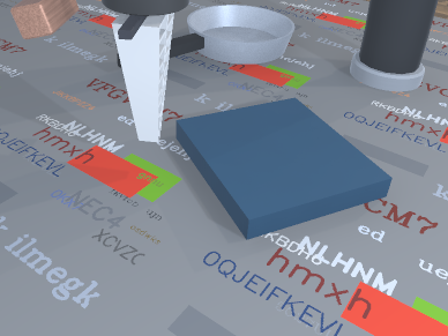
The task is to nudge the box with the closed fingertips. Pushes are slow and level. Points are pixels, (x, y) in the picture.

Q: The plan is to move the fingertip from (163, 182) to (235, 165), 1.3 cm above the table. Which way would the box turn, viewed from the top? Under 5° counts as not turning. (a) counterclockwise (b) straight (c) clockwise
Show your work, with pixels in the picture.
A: In the picture, it goes mostly right.
The center of mass is at (275, 156).
The push's line passes through the center of mass.
Pushing right, through the center of mass, slides it with almost no turn.
Answer: b
